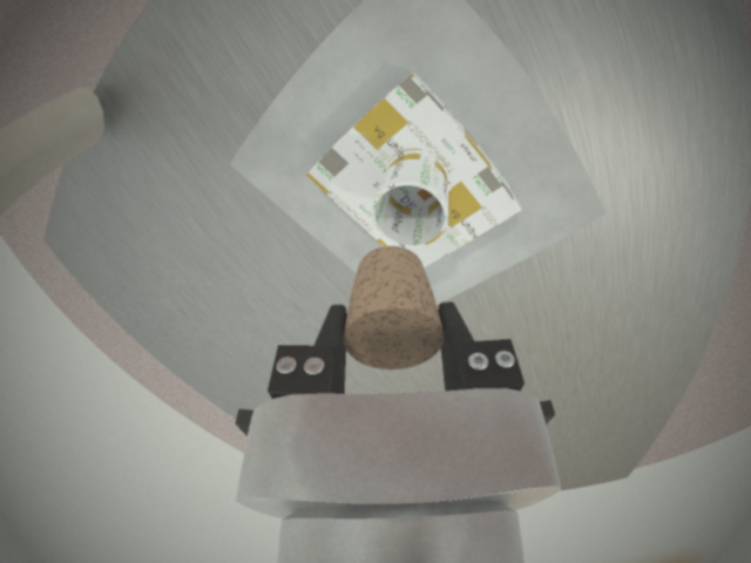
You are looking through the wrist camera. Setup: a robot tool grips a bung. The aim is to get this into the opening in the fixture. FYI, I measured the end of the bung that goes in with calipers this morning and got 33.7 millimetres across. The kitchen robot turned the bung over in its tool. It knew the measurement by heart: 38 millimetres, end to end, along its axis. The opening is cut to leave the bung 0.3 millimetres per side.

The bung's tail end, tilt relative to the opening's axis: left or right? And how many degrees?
10 degrees right
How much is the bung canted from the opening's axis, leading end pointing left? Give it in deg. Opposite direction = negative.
10
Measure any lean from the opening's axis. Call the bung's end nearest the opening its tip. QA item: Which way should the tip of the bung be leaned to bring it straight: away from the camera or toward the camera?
The tip should be leaned 3° toward the camera.
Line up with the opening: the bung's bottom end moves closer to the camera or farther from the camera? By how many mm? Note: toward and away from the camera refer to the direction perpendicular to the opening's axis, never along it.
12 mm closer
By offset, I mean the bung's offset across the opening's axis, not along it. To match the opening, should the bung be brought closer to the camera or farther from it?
Closer
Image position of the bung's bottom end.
[390, 272]
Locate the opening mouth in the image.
[409, 216]
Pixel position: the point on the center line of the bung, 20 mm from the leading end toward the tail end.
[392, 305]
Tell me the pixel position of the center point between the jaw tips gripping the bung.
[392, 312]
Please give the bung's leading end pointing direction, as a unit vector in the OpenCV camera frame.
[0.00, -0.66, 0.75]
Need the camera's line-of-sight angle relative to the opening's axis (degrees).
32
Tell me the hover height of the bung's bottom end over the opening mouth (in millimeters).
30
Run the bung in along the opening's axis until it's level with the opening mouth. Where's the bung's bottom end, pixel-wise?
[399, 234]
